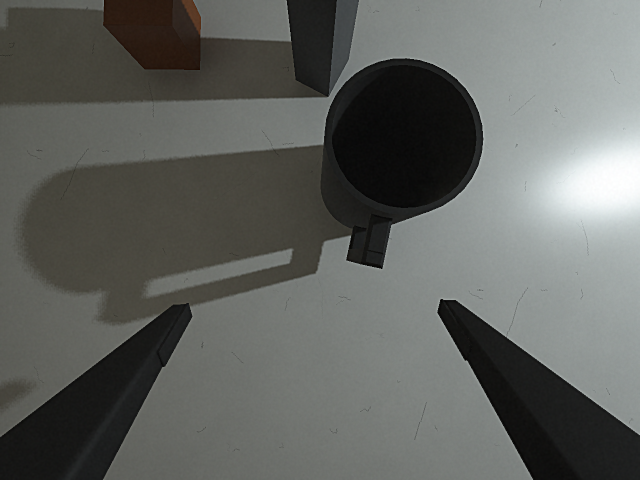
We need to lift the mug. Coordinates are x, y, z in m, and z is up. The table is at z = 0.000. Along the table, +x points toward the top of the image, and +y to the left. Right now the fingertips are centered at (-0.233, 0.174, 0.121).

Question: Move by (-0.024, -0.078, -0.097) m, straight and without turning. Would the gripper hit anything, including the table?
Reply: No

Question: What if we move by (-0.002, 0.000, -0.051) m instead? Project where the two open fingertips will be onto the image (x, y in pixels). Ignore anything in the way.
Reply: (228, 294) and (401, 292)

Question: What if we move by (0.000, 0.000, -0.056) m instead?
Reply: (231, 290) and (398, 288)
